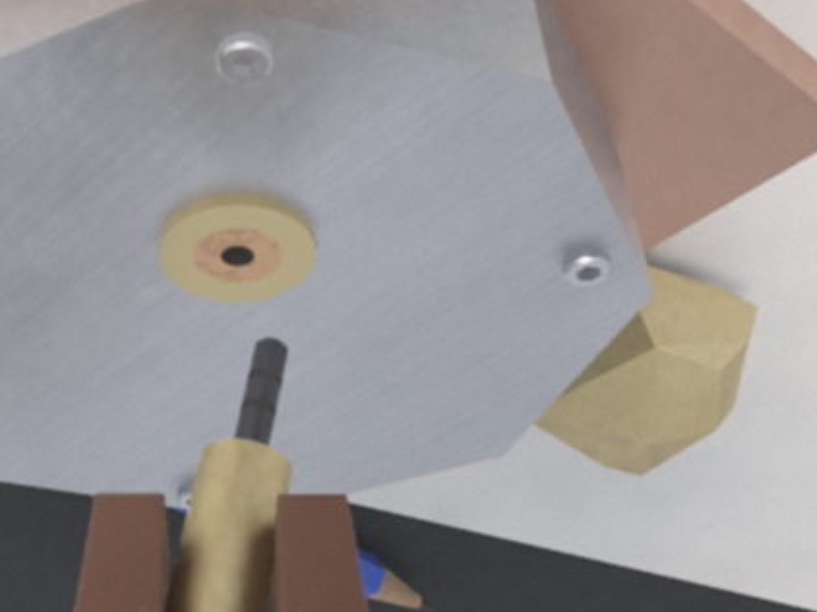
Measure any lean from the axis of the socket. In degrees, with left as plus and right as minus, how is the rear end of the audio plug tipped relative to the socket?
+12°
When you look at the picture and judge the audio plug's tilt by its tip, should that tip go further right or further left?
The tip should go further left.
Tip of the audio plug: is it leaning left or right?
Right.
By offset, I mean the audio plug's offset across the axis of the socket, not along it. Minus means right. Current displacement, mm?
-3 mm
